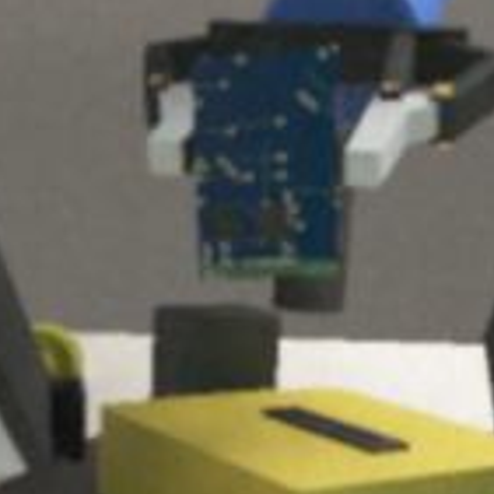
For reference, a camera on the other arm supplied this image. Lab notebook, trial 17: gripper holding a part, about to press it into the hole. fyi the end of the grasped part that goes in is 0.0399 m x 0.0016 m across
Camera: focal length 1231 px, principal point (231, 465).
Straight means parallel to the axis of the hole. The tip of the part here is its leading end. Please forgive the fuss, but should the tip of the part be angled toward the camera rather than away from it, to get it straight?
No
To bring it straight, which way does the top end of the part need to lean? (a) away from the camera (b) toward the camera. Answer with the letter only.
b
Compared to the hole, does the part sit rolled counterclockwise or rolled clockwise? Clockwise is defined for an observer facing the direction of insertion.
counterclockwise
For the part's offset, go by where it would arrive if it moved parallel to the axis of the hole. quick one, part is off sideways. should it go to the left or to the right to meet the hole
to the right
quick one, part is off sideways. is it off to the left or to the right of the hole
to the left
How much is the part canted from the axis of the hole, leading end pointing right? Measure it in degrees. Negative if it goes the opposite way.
5
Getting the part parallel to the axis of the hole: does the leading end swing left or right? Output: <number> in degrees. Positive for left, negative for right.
5
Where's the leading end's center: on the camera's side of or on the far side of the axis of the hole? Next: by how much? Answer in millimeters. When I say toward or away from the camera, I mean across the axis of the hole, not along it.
Hard to tell from this view: probably between 3 mm to the far side and 23 mm to the far side. I'd look again from closer, or from another side.
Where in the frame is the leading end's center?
(268, 277)
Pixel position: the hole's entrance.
(332, 424)
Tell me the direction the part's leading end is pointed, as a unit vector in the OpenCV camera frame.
[0.03, 0.99, 0.16]
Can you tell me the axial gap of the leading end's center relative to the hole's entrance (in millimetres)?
39
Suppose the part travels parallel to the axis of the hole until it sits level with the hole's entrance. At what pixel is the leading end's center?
(261, 414)
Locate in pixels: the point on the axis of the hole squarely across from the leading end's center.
(342, 284)
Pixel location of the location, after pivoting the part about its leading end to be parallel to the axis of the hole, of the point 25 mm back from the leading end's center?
(274, 184)
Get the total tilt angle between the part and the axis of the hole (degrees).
7
